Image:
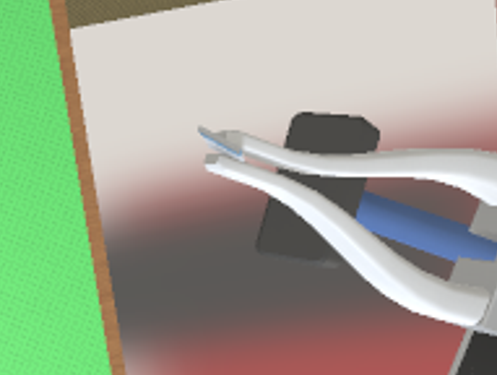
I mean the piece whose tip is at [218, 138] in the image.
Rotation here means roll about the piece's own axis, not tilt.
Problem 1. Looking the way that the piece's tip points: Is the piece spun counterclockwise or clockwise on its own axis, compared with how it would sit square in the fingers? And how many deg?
counterclockwise, 17°

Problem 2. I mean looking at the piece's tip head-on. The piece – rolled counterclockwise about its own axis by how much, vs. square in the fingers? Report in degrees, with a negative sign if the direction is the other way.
-17

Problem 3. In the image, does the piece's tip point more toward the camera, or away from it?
toward
